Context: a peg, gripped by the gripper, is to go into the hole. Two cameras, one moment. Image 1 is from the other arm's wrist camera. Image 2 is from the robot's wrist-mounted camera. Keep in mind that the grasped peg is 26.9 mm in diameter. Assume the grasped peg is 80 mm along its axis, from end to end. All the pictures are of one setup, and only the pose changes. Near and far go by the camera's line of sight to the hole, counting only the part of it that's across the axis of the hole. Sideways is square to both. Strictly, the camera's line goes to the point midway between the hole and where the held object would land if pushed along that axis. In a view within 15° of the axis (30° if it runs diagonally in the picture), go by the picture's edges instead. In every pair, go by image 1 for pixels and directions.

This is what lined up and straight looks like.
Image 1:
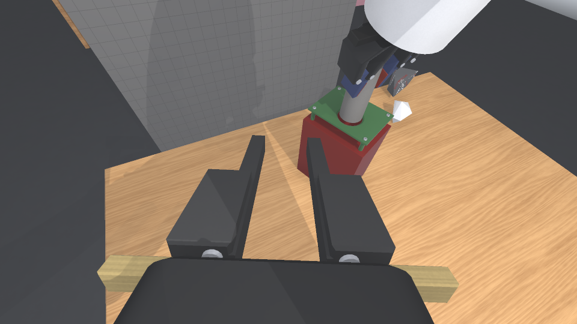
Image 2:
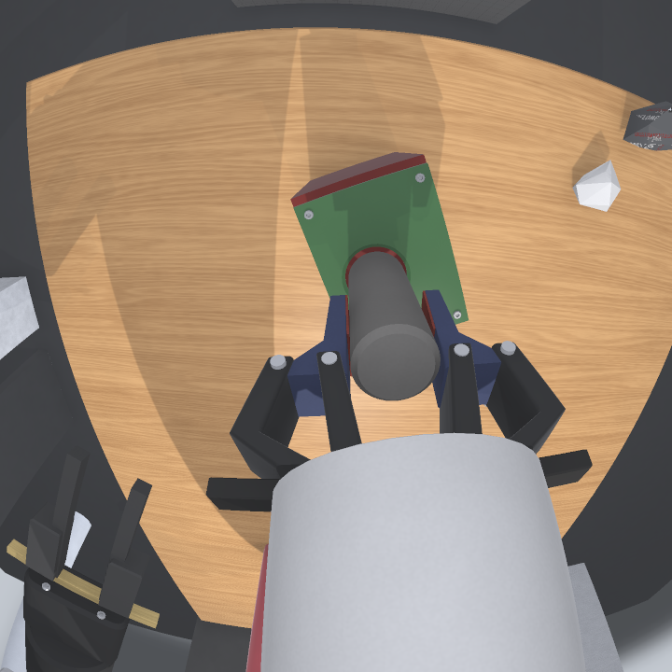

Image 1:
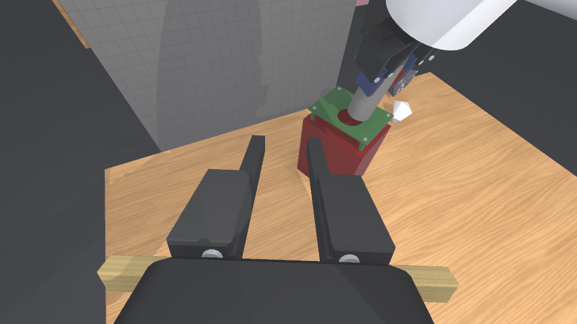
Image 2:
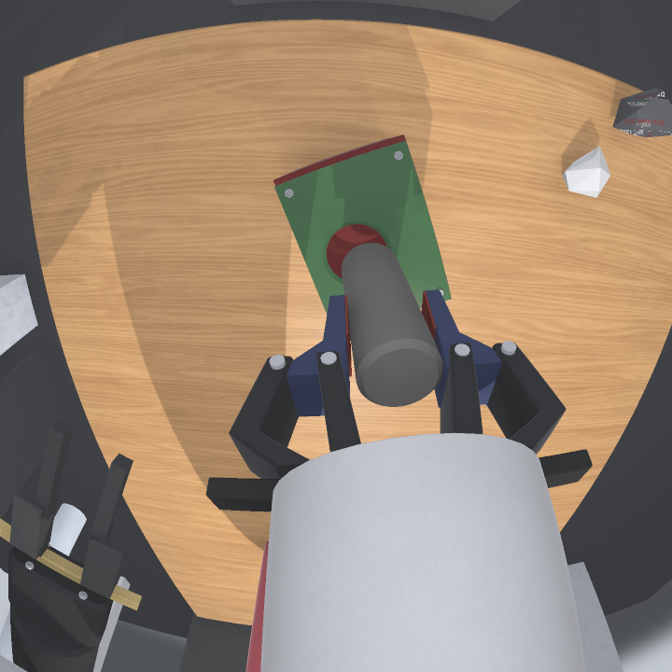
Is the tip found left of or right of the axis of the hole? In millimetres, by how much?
right, 7.3 mm

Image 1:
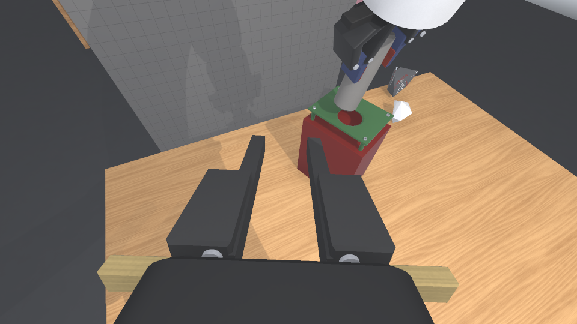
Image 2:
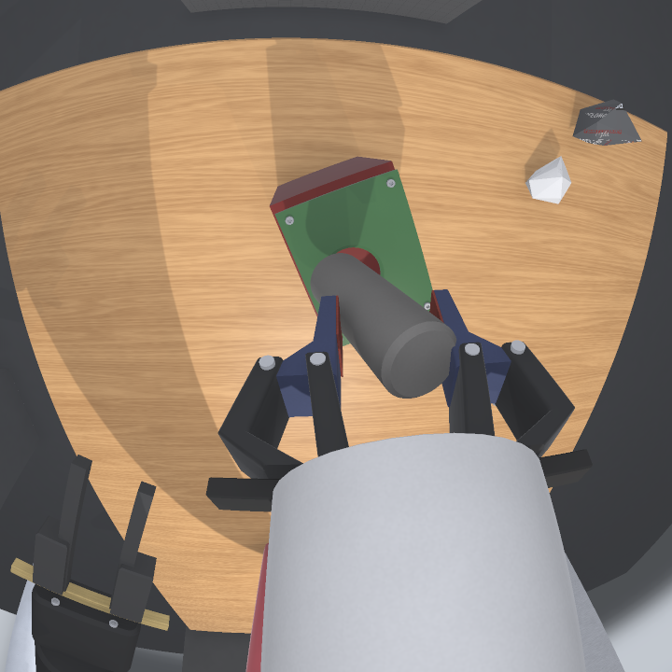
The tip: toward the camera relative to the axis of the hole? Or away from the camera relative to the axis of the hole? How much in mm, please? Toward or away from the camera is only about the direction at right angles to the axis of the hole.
toward, 4.8 mm
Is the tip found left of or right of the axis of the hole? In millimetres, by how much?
left, 10.2 mm

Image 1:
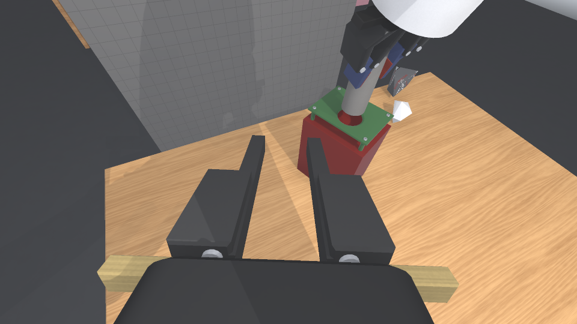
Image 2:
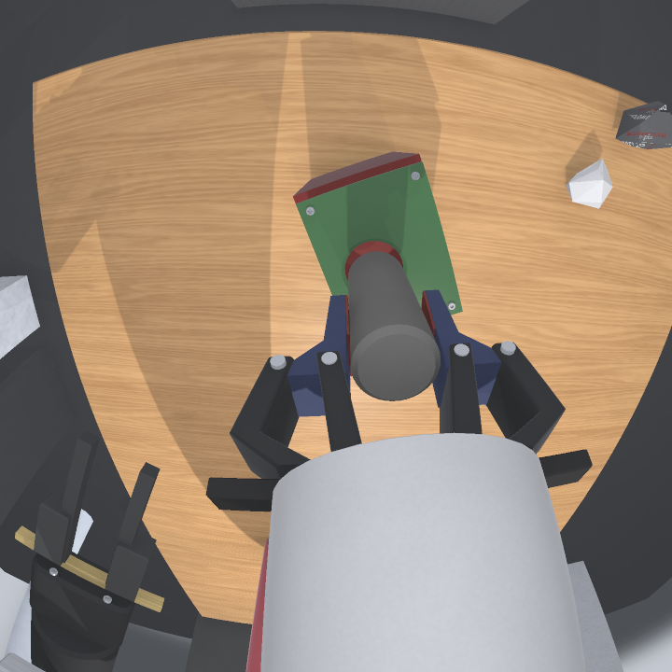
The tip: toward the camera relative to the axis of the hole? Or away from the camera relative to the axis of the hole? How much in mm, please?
0.0 mm
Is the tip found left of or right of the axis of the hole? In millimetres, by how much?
left, 0.1 mm

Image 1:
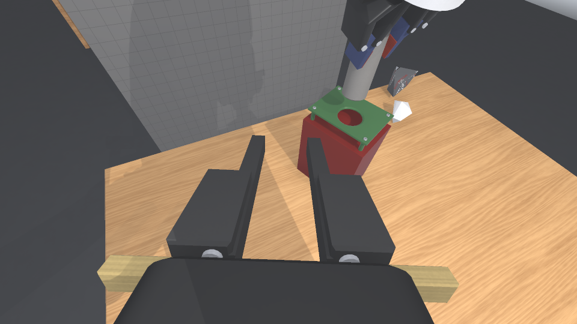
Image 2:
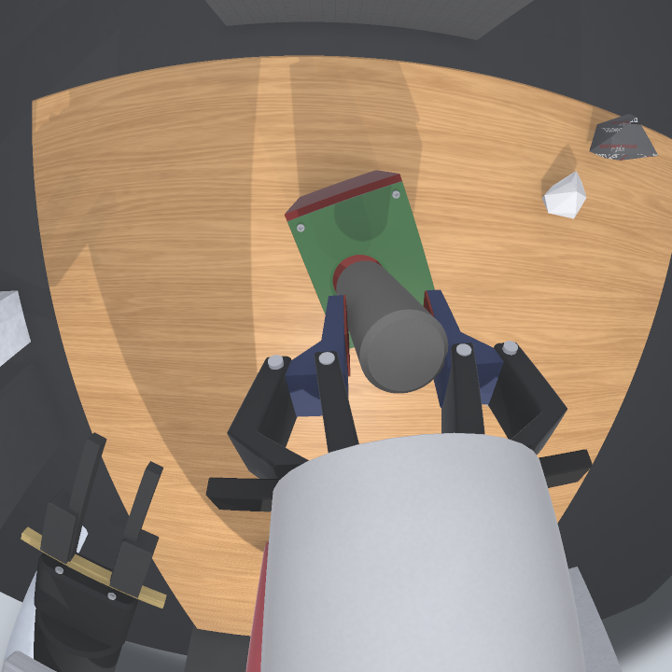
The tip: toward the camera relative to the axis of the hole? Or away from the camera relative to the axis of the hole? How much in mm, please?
away, 3.4 mm
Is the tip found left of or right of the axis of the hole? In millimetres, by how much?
left, 4.2 mm

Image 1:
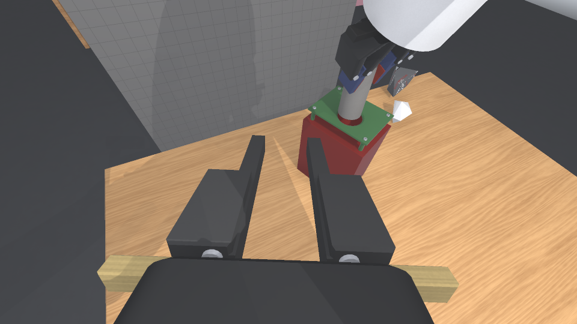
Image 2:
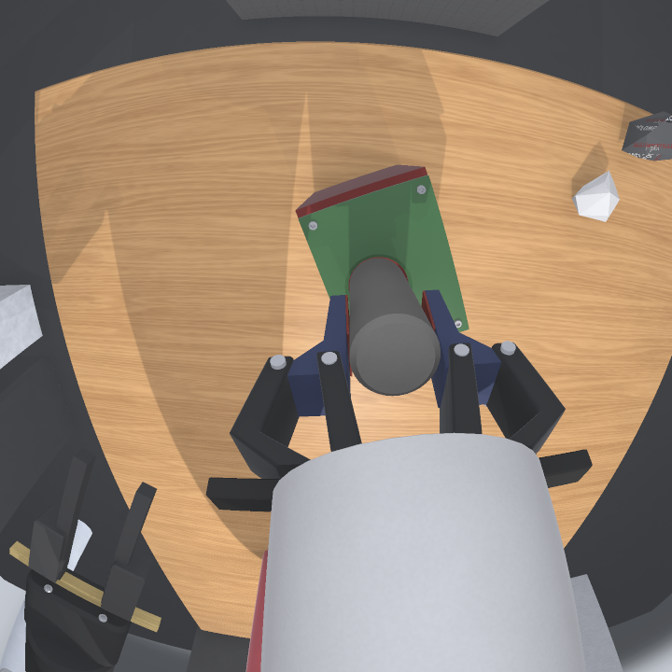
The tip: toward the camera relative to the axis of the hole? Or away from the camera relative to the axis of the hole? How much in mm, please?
away, 0.7 mm
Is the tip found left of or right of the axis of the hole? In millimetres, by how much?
left, 2.4 mm
